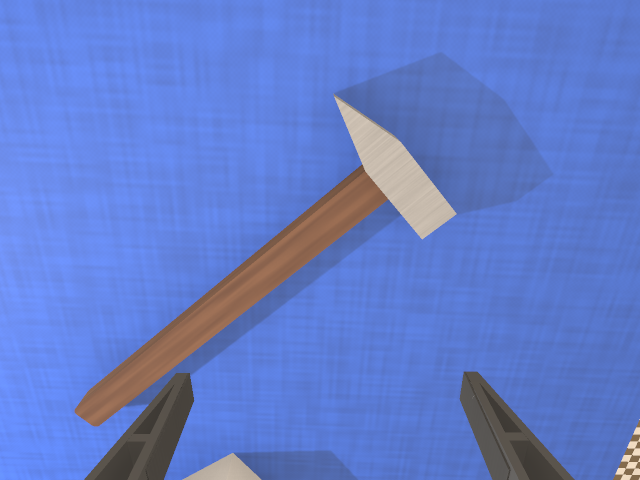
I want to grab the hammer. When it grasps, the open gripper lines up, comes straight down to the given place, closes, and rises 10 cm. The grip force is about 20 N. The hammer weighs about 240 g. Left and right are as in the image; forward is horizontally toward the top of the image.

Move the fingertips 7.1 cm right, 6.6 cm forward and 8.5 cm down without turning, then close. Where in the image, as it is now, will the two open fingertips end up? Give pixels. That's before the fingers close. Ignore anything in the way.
[377, 150] and [574, 148]

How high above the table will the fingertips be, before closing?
1.1 cm

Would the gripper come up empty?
Yes

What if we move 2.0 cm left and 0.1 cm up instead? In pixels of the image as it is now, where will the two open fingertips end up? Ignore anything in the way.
[133, 387] and [404, 386]

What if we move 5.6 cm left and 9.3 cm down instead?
[139, 266] and [308, 265]

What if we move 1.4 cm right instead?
[232, 386] and [502, 385]

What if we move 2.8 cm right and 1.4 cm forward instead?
[271, 354] and [552, 352]
